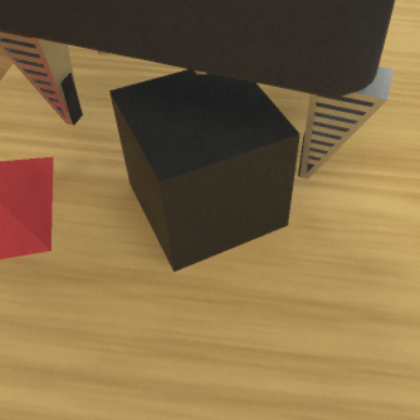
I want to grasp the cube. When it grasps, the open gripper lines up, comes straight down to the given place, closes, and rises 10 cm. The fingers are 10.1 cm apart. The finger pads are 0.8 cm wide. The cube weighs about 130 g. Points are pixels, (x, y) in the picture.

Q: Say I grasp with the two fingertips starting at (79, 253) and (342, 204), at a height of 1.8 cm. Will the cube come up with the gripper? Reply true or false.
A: false
